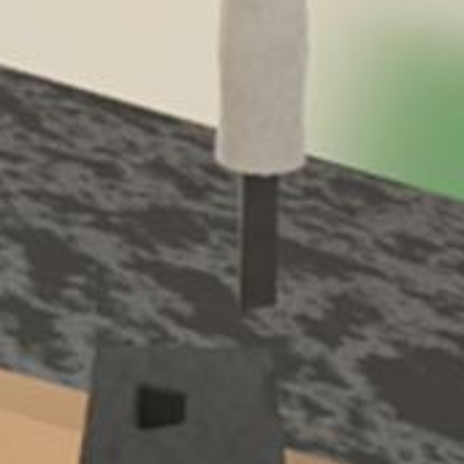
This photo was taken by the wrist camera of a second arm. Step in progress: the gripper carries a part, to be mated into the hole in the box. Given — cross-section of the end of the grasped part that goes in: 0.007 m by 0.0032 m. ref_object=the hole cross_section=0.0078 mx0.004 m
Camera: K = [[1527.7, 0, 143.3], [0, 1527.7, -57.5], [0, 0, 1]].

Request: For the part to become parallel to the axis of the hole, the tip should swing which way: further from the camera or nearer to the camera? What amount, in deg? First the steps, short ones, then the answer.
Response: Tip at (256, 295)
20 mm back along its center line: (262, 68)
If it were straight, that would be at (259, 68)
The difference has a component of 0.0 px further from the camera
At about 2.8 px/mm, that's 0.0 / 2.8 = 0.0 mm
Its tail end leans asin(0.0 / 20) = 0° that way
Final answer: 0°
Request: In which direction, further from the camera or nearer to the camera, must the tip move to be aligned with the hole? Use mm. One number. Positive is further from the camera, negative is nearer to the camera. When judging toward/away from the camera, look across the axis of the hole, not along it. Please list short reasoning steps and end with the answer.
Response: Tip at (256, 295), hole at (161, 405)
Gap along the axis ≈ 6.2 mm
Pushed straight in, it lands at (256, 364)
Its miss has a component of 43.5 px further from the camera
Scale that way ≈ 5.21 px/mm
Offset = 43.5 / 5.21 = 8.3 mm
Final answer: -8.3
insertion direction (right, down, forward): [0.00, 0.99, 0.15]
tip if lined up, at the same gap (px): (161, 333)
